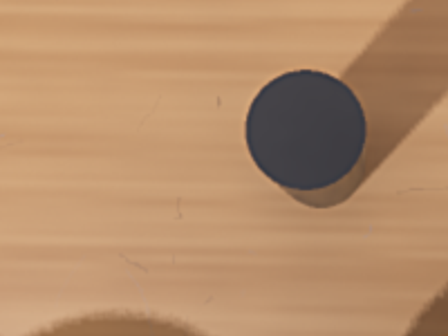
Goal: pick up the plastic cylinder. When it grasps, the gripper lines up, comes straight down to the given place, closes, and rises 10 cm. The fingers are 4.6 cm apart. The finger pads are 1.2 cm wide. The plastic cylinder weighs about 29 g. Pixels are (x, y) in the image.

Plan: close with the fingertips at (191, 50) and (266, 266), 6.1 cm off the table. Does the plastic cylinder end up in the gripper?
No.
